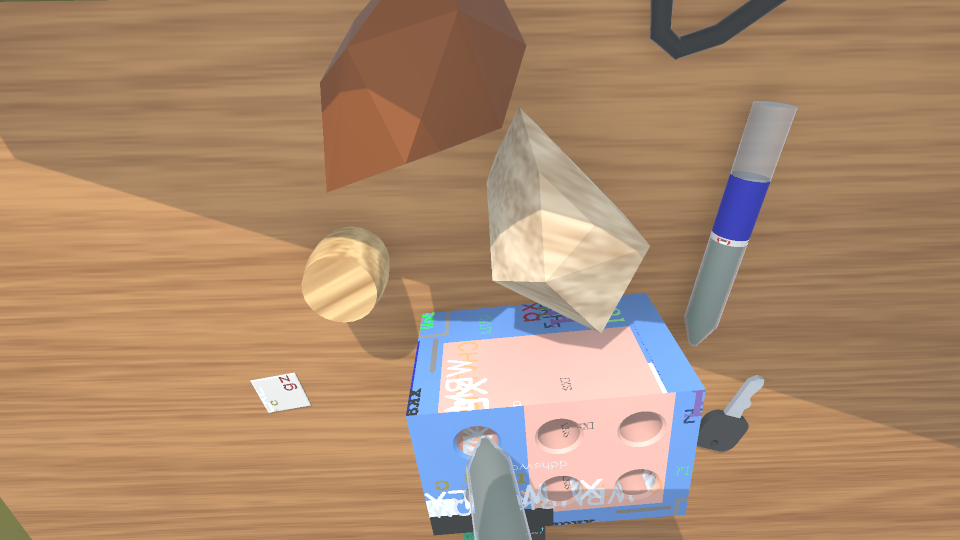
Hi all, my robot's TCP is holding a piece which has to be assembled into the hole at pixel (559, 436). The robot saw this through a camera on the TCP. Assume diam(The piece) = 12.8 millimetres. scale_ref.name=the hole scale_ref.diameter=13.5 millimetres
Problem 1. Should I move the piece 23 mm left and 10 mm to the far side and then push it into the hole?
No. That move goes the wrong way. Tilt the piece's back end 7 degrees left and 8 degrees to the far side, pivoting on its tip. Shift the piece 23 mm right and 10 mm to the far side. Then guide it straight in.
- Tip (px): (483, 439)
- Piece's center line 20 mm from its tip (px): (493, 490)
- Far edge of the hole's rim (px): (560, 451)
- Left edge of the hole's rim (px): (538, 439)
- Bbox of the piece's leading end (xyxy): [478, 435, 489, 444]
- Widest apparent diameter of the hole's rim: 43 px
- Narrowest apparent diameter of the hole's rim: 30 px
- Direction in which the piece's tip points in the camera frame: [-0.13, -0.34, 0.93]
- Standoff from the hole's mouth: 7 mm
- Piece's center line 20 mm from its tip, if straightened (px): (485, 499)
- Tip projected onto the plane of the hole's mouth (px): (483, 421)
